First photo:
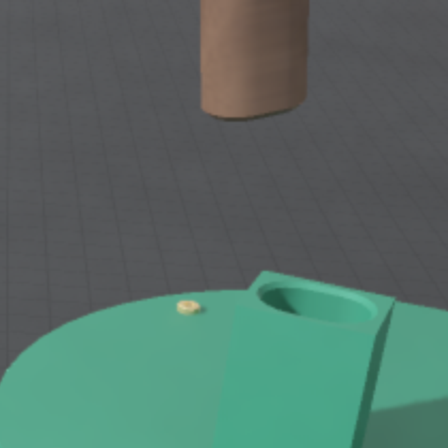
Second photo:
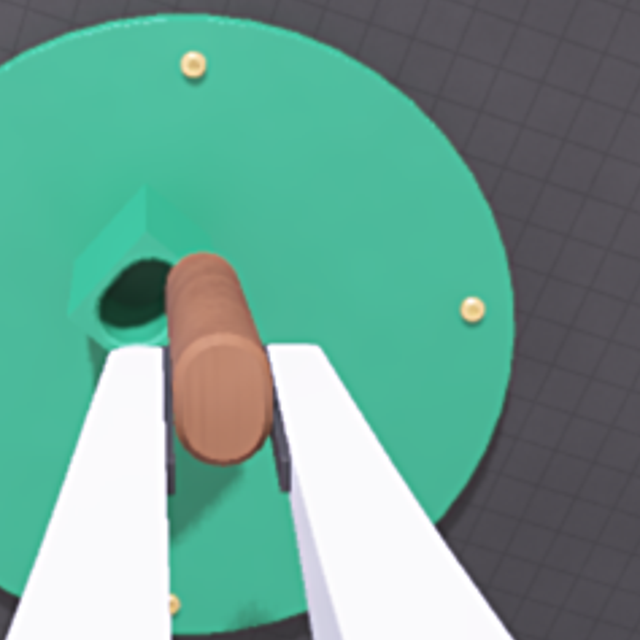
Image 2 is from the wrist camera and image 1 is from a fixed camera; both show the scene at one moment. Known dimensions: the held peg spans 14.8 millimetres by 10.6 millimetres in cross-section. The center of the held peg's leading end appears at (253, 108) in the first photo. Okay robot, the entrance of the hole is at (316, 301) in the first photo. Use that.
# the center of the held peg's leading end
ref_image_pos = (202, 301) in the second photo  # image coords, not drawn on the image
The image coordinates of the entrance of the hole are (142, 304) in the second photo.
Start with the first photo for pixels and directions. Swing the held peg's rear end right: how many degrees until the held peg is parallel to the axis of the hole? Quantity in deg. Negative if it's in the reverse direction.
8
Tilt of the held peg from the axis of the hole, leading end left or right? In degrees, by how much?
right, 8°
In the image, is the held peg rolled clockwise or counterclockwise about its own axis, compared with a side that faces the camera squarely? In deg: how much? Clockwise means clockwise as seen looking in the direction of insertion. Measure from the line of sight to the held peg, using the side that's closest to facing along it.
counterclockwise, 28°
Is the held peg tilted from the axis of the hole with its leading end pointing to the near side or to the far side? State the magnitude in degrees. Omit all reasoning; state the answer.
far side, 5°
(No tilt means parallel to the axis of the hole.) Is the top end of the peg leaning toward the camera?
Yes
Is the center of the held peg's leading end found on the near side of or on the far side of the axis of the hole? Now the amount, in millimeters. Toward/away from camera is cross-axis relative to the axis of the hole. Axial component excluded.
far side, 2 mm
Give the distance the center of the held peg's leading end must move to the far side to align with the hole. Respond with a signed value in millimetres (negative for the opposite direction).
-2
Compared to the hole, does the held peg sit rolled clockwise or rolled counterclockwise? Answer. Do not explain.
counterclockwise
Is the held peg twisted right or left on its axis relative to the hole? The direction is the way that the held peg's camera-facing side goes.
right
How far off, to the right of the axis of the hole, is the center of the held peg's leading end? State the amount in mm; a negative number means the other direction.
-13
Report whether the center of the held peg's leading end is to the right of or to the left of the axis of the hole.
left
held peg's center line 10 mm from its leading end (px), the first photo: (254, 36)
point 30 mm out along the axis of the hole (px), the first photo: (357, 95)
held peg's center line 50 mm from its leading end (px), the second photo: (220, 389)
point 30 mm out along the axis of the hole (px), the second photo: (141, 378)
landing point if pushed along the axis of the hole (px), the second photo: (196, 244)
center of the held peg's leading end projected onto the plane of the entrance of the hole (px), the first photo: (225, 282)
